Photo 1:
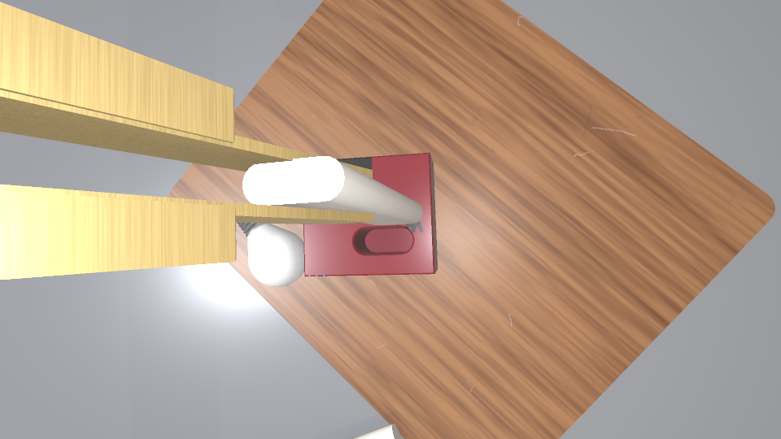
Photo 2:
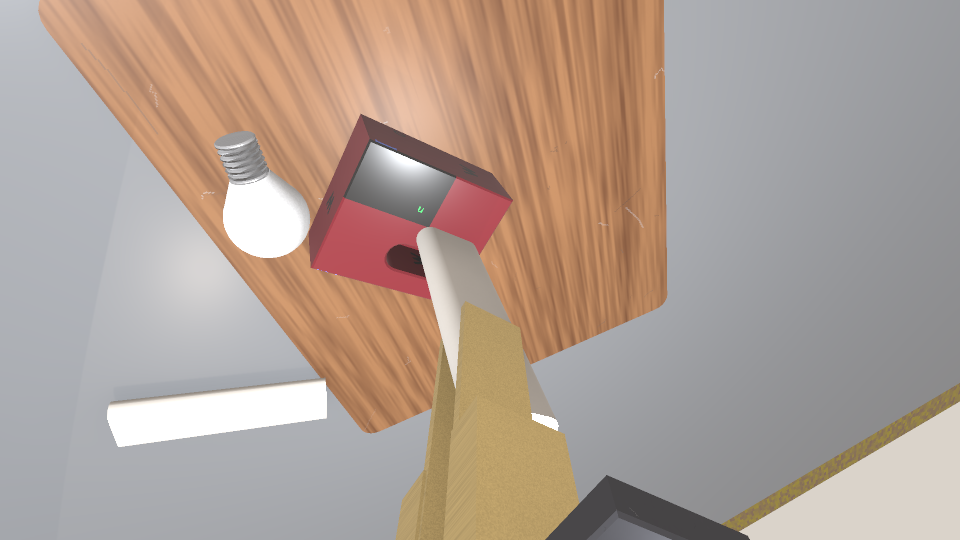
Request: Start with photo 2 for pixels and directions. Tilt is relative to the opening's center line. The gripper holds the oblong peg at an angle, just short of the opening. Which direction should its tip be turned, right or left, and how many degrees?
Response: Left, 3 degrees
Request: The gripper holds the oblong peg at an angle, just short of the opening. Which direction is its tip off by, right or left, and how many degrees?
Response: Right, 3 degrees
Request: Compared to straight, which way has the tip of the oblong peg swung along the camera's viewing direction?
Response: Away from the camera
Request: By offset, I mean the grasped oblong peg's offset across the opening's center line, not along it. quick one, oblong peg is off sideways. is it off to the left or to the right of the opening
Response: to the right
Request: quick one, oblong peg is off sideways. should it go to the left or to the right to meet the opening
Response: to the left
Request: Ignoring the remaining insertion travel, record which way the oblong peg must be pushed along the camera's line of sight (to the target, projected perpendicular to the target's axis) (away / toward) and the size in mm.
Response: Away, 4.8 mm
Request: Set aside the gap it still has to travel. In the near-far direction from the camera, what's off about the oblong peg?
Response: It's too near the camera.
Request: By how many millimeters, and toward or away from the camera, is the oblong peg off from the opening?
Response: 4.8 mm toward the camera.
